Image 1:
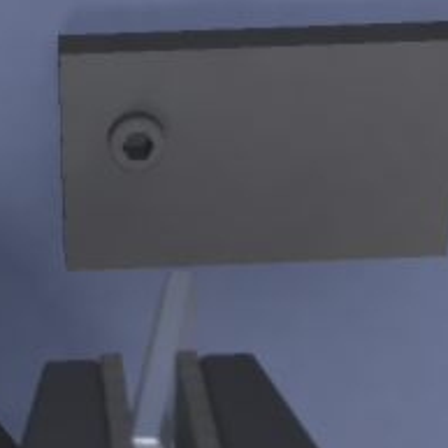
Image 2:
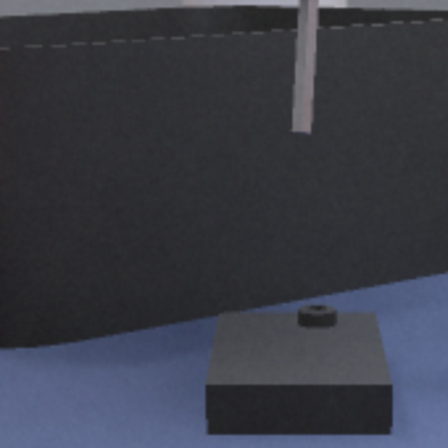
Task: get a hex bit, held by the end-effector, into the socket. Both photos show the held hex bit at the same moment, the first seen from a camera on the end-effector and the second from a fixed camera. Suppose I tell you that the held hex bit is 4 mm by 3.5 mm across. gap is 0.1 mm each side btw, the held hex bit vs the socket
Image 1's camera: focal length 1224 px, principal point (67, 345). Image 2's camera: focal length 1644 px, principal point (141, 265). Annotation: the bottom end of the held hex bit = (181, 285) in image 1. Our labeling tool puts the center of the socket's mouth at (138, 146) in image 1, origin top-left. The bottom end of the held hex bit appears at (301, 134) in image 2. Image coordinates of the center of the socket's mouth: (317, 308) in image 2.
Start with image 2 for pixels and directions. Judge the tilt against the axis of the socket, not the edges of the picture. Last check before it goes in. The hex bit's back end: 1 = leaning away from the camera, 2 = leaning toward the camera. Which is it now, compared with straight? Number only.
1

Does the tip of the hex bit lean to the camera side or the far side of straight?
It leans to the camera side, by 11.6°.

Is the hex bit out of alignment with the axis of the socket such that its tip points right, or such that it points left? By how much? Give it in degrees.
left, 3.6°

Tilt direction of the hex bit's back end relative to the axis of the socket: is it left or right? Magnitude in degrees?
right, 3.6°

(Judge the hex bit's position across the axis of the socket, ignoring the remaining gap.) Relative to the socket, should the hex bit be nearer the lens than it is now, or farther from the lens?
Farther

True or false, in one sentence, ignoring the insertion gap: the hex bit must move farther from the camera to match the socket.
True, it must move farther from the camera.

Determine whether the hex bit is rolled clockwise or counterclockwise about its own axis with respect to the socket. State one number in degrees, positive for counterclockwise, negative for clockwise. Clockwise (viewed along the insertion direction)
0.0

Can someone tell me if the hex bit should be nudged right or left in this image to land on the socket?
It should be nudged right.
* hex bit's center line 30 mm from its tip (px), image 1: (150, 429)
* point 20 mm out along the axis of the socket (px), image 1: (153, 210)
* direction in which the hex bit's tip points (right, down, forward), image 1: [0.17, -0.45, 0.88]
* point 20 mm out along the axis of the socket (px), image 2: (316, 203)
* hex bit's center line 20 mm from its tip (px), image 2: (307, 25)
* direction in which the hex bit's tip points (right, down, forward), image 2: [-0.06, 1.00, 0.00]
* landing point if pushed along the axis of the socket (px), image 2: (302, 310)
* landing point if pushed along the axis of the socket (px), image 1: (151, 166)

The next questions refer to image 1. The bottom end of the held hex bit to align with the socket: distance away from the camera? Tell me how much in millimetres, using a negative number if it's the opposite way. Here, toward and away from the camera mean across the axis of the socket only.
-3

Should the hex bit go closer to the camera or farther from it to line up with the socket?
Closer
